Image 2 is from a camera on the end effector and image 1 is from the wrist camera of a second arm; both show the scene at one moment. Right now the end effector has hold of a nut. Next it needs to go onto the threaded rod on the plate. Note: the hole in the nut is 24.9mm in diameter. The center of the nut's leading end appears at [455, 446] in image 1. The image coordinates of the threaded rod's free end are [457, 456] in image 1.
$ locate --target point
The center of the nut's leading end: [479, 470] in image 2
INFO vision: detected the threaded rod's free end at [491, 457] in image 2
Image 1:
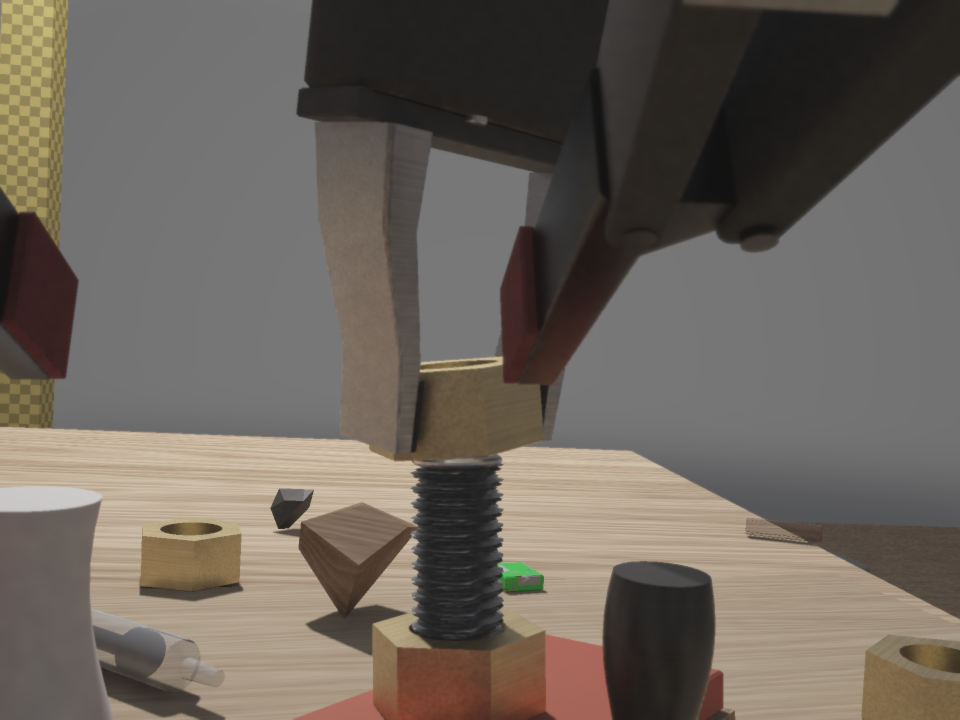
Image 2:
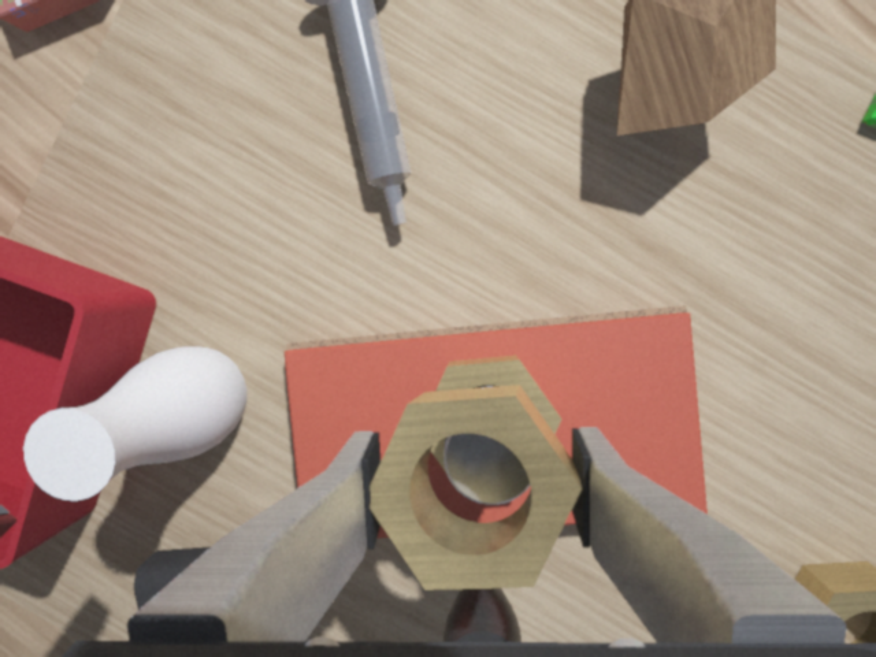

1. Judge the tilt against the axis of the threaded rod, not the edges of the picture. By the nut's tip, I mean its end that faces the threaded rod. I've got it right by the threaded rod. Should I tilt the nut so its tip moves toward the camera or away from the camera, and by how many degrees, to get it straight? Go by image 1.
Tip toward the camera, 4°

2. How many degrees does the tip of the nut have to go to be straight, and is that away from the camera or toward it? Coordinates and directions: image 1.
4°, toward the camera

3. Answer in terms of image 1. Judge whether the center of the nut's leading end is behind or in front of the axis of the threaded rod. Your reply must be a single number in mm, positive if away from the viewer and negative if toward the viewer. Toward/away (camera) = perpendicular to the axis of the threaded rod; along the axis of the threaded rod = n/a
-3.7

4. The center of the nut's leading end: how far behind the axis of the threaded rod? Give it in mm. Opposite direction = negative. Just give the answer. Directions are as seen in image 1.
-3.7

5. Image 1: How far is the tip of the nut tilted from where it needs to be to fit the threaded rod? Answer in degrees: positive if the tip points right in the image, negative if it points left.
+4°

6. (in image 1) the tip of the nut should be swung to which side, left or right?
left
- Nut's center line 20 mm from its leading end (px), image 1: [449, 366]
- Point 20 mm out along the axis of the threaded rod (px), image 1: [456, 377]
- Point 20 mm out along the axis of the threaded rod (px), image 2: [493, 479]
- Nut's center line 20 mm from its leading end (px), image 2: [469, 493]
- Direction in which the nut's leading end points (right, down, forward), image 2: [0.17, -0.03, 0.99]
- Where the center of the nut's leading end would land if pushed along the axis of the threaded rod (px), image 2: [479, 467]
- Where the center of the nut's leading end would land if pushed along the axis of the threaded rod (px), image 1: [455, 457]
